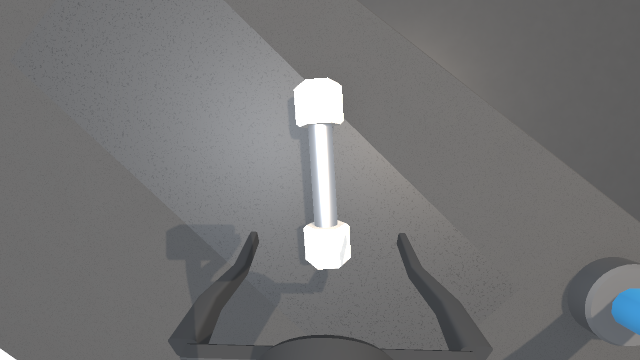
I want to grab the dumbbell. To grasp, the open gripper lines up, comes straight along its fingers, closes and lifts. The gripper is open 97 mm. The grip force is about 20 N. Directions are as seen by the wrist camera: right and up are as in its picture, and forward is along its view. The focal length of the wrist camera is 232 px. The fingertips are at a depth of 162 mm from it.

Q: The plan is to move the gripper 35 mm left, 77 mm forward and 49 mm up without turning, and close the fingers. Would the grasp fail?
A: No.

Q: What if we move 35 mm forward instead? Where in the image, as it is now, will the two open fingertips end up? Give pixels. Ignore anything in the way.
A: (269, 227) and (383, 228)

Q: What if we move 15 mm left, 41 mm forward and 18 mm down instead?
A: (253, 246) and (364, 247)

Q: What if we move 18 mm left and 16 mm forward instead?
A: (240, 232) and (366, 233)

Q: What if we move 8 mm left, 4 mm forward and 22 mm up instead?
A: (248, 206) and (384, 206)

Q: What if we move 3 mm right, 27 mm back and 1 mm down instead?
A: (251, 249) and (419, 252)

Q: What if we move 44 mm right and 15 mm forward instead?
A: (320, 232) and (448, 233)

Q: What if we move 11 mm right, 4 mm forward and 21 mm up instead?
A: (274, 206) and (410, 207)

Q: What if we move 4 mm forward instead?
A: (259, 235) and (395, 237)
